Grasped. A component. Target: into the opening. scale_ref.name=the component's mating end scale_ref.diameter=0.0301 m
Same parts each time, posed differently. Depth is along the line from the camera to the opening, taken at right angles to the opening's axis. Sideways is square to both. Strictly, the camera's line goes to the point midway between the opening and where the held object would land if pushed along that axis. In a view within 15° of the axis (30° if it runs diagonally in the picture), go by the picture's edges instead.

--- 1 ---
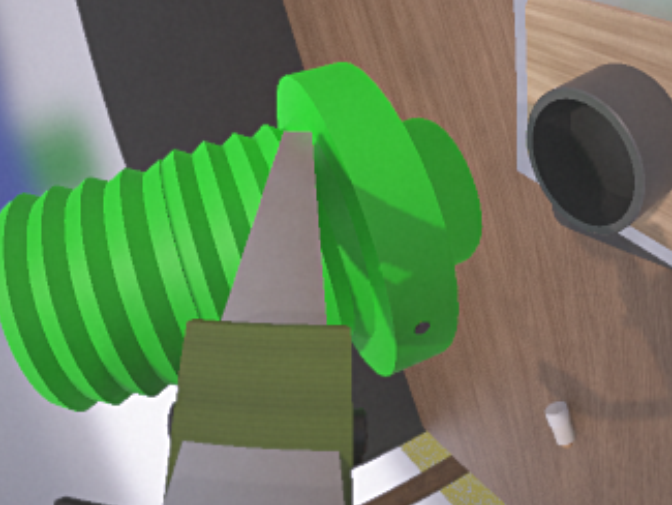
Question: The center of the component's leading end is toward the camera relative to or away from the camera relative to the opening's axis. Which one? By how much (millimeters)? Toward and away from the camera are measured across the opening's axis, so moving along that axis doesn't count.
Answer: 4 mm away
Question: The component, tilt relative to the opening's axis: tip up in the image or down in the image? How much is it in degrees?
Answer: 5° down
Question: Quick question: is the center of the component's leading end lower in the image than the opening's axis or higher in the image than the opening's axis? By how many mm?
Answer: 10 mm higher
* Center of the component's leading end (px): (441, 188)
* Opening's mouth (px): (579, 164)
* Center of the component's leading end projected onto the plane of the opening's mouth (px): (549, 132)

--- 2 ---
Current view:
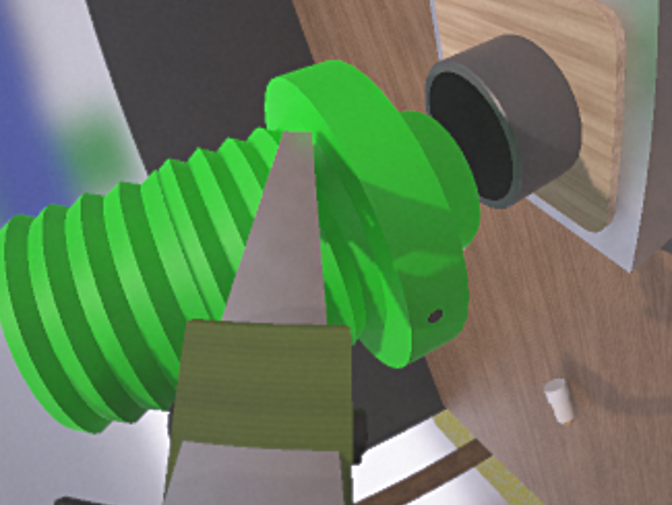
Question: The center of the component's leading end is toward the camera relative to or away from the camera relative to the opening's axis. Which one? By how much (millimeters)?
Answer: 3 mm toward
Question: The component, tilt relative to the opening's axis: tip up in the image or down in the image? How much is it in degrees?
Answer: 1° down
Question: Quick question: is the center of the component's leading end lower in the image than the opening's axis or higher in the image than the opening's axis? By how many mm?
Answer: 5 mm lower
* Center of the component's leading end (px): (435, 178)
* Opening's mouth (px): (467, 137)
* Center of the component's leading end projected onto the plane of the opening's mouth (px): (484, 153)

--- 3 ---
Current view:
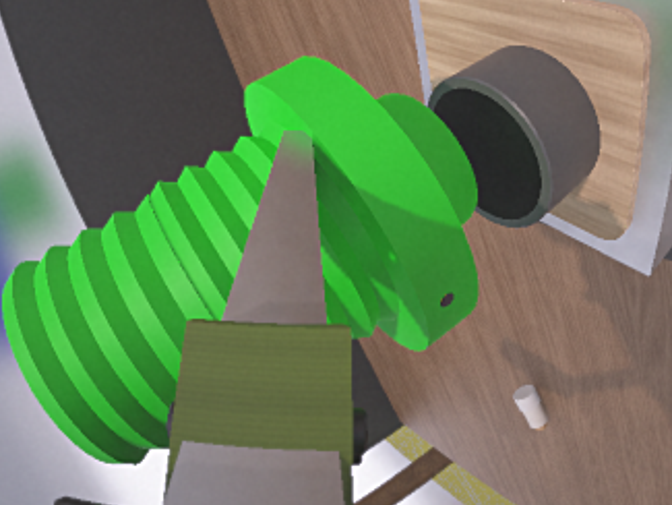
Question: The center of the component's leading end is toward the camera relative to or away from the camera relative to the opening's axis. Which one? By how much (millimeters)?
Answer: 3 mm away
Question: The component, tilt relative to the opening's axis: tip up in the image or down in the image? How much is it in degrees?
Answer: 2° up
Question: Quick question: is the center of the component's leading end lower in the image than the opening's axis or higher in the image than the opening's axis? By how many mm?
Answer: 6 mm higher
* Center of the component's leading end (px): (427, 157)
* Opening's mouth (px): (482, 156)
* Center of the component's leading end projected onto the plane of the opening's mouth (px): (460, 135)

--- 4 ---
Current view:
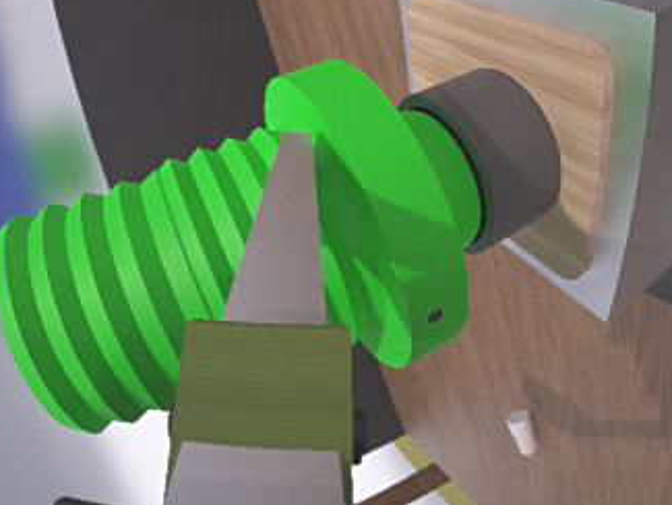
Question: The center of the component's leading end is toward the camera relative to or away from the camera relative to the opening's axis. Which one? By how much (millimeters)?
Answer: 0 mm
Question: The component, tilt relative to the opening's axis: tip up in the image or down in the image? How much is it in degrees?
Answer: 0°
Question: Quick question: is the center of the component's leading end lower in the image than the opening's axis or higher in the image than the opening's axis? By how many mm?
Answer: 0 mm
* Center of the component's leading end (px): (435, 178)
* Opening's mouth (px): (438, 177)
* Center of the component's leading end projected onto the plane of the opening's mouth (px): (438, 177)

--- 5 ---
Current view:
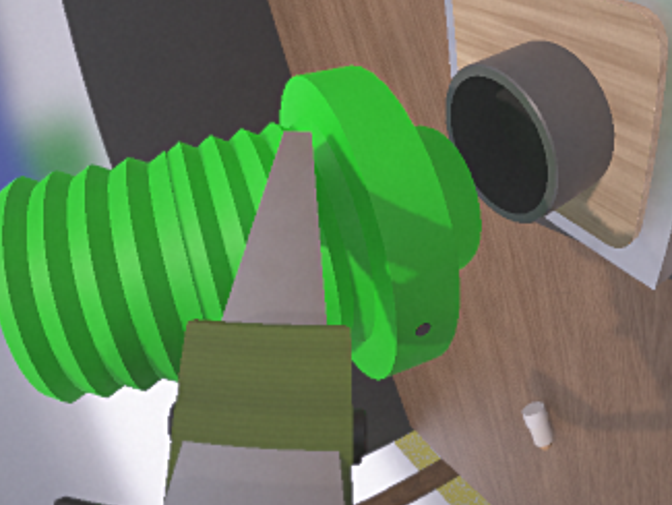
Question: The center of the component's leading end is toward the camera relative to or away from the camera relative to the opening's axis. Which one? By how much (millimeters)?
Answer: 5 mm away
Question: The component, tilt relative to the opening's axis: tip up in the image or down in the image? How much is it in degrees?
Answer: 8° down
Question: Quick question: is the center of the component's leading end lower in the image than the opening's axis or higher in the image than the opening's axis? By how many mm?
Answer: 4 mm lower
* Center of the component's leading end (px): (440, 196)
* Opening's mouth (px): (494, 147)
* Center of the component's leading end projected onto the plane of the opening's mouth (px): (491, 171)
